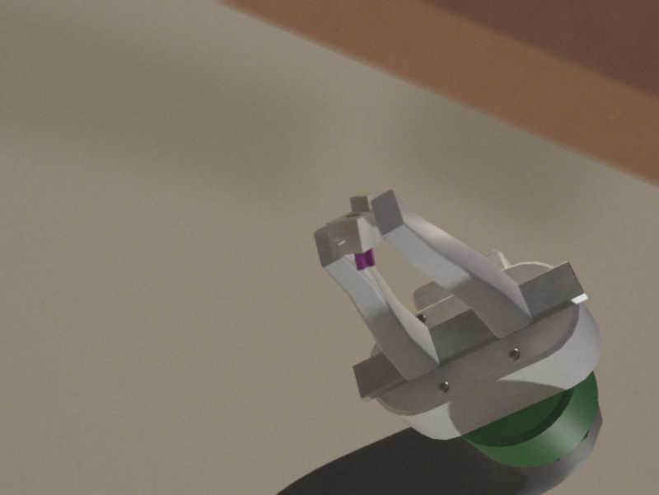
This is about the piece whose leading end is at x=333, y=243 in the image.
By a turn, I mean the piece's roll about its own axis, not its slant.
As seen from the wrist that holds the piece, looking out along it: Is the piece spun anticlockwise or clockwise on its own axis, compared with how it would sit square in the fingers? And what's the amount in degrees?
Anticlockwise, 20°
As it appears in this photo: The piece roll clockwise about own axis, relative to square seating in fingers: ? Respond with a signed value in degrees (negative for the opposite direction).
20
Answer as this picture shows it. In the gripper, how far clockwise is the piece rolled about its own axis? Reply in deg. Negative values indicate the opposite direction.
20
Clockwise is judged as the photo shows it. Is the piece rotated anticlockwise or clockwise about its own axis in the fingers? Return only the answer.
Clockwise
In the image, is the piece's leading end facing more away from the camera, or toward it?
Toward
